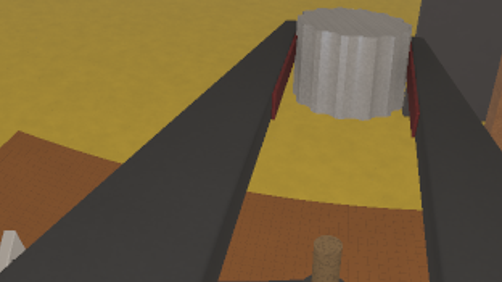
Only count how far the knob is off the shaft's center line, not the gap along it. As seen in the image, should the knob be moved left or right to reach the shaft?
Left
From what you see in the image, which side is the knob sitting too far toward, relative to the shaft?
The right
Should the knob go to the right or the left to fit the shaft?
It should go to the left.
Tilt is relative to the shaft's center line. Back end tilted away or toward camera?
away
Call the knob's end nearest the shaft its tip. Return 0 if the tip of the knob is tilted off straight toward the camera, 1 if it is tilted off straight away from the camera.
0
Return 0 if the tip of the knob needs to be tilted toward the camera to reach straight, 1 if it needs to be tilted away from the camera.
1
